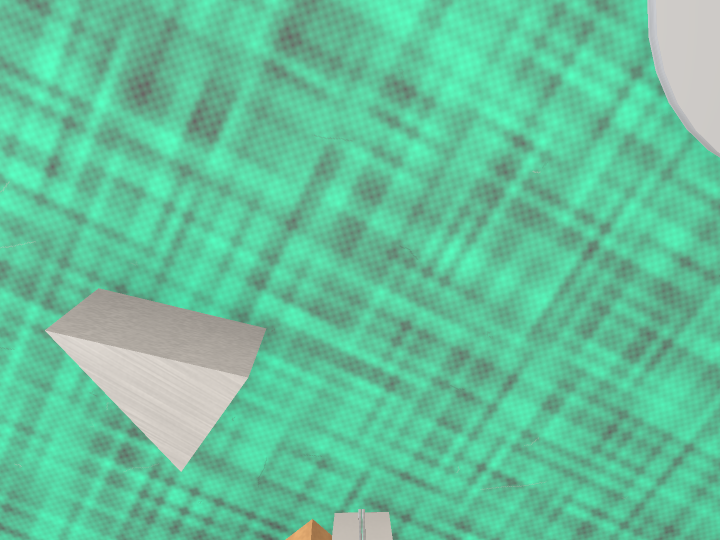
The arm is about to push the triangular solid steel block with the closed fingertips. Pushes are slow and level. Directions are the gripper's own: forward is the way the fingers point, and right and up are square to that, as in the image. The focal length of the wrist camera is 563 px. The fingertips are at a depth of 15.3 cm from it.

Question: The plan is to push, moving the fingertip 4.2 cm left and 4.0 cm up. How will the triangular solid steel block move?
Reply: It slides along with almost no turn.

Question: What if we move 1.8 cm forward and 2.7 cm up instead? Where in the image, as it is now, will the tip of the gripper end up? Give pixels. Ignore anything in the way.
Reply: (360, 405)
